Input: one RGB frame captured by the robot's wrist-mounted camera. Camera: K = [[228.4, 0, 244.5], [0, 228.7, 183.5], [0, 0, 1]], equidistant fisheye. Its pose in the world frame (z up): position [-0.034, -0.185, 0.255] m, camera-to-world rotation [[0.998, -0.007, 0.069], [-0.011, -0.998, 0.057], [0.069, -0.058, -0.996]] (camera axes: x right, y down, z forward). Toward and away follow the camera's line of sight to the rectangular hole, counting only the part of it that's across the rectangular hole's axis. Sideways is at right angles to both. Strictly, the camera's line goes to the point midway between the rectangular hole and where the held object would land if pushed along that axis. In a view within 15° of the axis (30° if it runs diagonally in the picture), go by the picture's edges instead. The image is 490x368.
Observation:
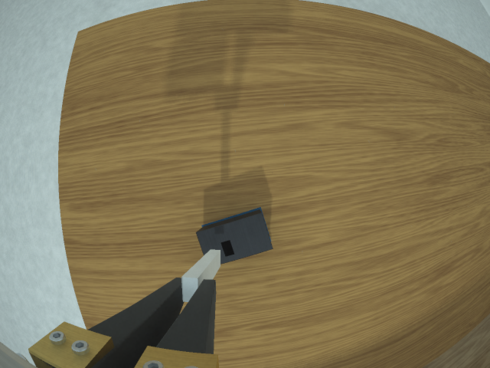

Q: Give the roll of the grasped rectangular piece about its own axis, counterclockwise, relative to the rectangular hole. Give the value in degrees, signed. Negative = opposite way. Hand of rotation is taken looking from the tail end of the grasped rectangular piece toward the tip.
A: -17
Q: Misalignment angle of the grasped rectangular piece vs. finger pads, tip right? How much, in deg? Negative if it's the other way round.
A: +2
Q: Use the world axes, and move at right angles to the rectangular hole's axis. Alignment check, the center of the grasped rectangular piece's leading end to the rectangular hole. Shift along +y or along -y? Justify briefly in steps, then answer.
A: Move right ≈ 6.8 mm, along [0.92, -0.40, 0.07]
Move farther from the camera ≈ -6.0 mm, along [-0.39, -0.92, -0.05]
y: 6.8 × -0.4 + -6.0 × -0.92 = 2.8 mm
Answer: +y
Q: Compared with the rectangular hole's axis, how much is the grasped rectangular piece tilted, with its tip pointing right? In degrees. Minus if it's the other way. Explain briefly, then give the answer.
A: Tip at [215, 257]
50 mm back along its center line: [202, 274]
If it were straight, that would be at [204, 279]
The difference has a component of 4.0 px left
At about 1.54 px/mm, that's 4.0 / 1.54 = 2.6 mm
Its tail end leans asin(2.6 / 50) = 3° that way, so its tip points right
Answer: +3
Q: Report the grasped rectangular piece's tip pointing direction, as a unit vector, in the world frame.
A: [0.11, -0.04, -0.99]
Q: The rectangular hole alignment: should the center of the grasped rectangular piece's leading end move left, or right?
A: Right
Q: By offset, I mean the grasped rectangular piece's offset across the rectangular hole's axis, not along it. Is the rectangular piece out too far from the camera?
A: Yes
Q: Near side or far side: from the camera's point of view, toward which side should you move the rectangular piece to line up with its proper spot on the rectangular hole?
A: Near side
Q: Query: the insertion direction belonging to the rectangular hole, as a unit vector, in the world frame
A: [0.08, 0.02, -1.00]
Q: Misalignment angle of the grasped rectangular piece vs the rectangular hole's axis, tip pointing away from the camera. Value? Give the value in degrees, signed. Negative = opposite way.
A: +3
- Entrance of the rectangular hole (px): [227, 248]
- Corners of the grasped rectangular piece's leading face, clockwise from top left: [210, 249], [220, 249], [220, 265], [210, 265]
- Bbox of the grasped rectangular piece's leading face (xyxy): [210, 249, 220, 265]
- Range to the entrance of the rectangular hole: 22.0 cm
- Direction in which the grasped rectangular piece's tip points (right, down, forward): [0.04, 0.10, 0.99]
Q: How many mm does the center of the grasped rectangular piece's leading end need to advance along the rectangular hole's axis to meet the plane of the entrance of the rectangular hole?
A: Hard to tell at this size: probably 8 to 31 mm. A closer look would help.
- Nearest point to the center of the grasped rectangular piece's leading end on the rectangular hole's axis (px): [225, 254]
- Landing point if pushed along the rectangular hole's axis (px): [218, 251]
